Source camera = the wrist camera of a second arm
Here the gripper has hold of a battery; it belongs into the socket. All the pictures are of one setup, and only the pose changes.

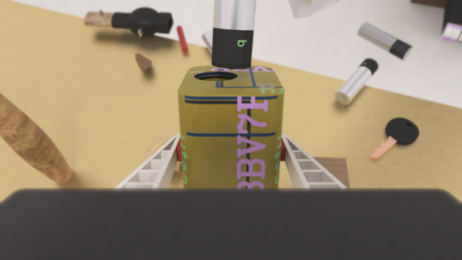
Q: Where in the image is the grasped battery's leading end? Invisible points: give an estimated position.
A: (231, 66)
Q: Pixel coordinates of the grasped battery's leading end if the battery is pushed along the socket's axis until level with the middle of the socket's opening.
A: (231, 78)

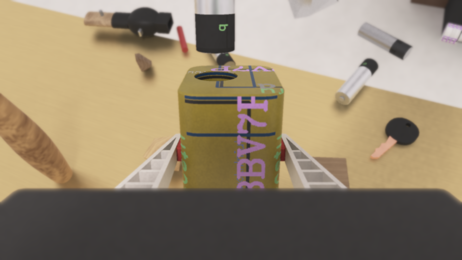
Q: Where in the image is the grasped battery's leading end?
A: (215, 50)
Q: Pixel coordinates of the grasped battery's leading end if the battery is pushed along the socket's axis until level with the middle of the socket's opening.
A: (215, 75)

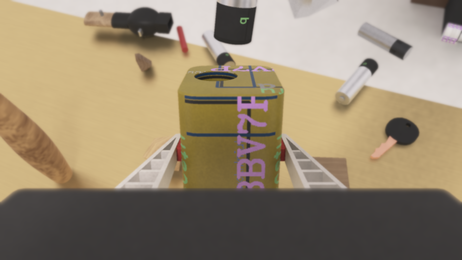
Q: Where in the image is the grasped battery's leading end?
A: (232, 39)
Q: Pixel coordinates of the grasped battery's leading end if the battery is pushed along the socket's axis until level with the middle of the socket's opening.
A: (232, 73)
